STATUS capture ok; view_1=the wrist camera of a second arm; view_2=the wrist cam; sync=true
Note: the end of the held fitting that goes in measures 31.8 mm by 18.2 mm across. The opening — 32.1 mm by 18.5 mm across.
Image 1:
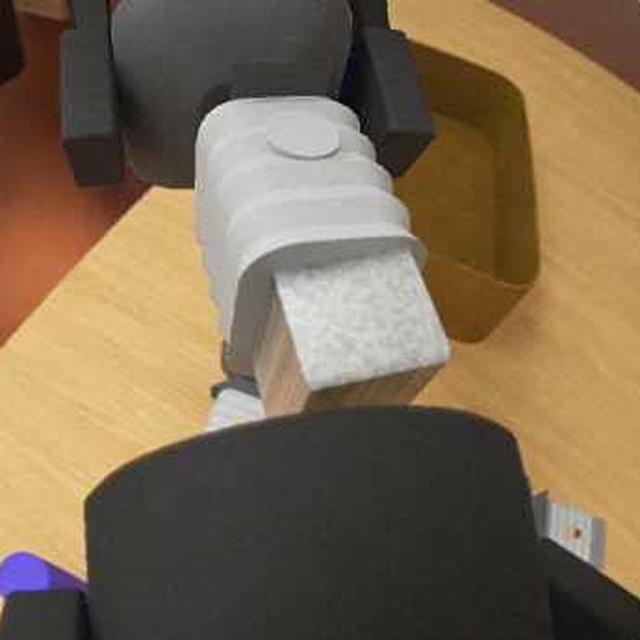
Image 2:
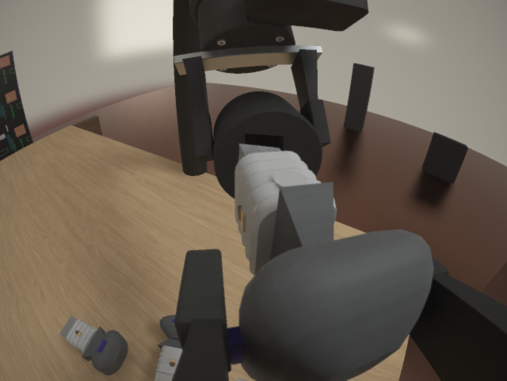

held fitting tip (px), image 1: [351, 417]
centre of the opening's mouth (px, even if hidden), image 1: [325, 482]
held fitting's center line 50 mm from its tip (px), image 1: [264, 163]
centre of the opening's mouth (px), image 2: [265, 161]
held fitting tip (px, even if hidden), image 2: [257, 172]
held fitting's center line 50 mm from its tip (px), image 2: [296, 252]
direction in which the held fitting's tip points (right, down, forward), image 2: [-0.21, -0.58, 0.79]
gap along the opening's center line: 9.2 mm
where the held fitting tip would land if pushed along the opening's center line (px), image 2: [254, 163]
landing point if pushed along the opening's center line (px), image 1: [362, 480]

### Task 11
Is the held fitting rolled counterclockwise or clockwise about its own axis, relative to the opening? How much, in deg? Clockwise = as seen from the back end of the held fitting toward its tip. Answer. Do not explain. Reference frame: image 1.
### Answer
clockwise, 6°

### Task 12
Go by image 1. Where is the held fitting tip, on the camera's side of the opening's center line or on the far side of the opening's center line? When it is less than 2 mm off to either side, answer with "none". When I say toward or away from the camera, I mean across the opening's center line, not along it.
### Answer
far side

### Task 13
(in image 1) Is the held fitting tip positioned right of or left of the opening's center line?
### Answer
right

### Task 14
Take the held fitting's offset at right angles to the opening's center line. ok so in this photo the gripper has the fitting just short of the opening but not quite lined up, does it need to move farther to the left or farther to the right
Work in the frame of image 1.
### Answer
farther to the left

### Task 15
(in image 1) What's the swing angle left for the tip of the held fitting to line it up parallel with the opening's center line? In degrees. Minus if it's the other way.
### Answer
+5

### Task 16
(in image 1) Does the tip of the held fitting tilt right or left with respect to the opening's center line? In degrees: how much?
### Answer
right, 5°

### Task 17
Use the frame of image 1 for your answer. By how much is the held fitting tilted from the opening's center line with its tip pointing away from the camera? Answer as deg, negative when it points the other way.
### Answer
+2

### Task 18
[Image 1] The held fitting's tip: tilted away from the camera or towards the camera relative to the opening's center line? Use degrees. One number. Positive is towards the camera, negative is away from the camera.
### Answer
-2

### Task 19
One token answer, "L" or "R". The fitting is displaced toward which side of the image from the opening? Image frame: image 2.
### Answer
L

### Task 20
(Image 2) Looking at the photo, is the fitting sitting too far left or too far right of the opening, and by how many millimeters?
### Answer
Too far left, 5.5 mm
